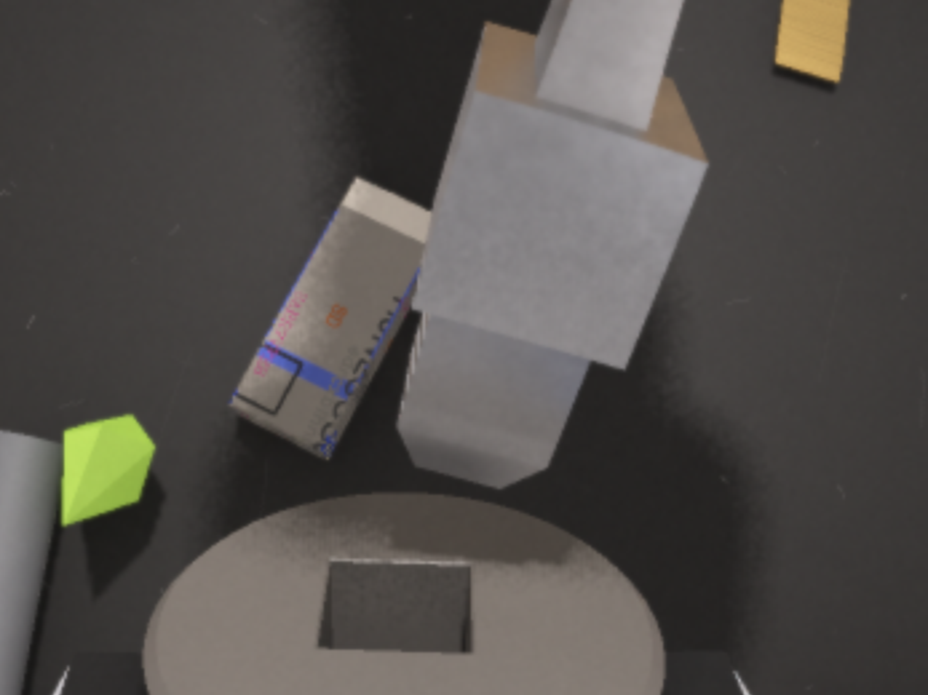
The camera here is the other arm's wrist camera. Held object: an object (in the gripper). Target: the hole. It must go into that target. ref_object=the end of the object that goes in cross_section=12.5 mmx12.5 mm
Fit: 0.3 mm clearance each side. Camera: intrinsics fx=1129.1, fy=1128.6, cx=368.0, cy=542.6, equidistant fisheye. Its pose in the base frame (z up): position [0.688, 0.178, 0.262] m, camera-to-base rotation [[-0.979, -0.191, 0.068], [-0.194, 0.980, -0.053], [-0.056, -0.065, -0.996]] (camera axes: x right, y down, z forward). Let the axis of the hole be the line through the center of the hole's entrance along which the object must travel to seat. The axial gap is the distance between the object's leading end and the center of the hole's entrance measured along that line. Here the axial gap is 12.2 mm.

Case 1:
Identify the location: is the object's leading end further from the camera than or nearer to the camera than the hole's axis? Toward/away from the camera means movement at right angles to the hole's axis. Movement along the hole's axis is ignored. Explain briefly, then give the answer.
Tip at (460, 452), hole at (397, 603)
Gap along the axis ≈ 12.2 mm
Pushed straight in, it lands at (454, 567)
Its miss has a component of 37.4 px further from the camera
Scale that way ≈ 6.45 px/mm
Offset = 37.4 / 6.45 = 5.8 mm
Final answer: Further
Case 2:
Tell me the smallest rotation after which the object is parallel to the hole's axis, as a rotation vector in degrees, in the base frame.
[5, 9, 11]
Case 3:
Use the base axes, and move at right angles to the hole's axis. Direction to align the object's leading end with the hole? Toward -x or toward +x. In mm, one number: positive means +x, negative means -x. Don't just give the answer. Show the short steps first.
Move to the right ≈ -5.1 mm, along [-0.99, -0.16, -0.01]
Move further from the camera ≈ -5.8 mm, along [0.10, -0.60, -0.80]
x: -5.1 × -0.99 + -5.8 × 0.1 = 4.5 mm
Final answer: 4.5
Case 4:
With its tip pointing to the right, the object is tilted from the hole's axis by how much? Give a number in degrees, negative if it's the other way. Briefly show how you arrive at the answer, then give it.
Tip at (460, 452)
30 mm back along its center line: (568, 135)
If it were straight, that would be at (472, 109)
The difference has a component of 94.2 px to the right
At about 13.35 px/mm, that's 94.2 / 13.35 = 7.1 mm
Its rear end leans asin(7.1 / 30) = 14° that way, so its tip points to the left
Final answer: -14
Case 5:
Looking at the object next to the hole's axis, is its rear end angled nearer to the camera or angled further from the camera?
Nearer
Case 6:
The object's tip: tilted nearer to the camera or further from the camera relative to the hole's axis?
Further
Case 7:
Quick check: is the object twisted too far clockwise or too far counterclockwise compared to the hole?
clockwise
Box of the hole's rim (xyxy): [317, 559, 472, 652]
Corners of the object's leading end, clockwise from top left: (422, 418), (502, 440), (499, 489), (414, 465)
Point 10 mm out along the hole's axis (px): (398, 507)
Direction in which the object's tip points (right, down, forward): [-0.23, 0.74, 0.64]
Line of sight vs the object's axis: 56°
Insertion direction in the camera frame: [0.00, 0.83, 0.55]
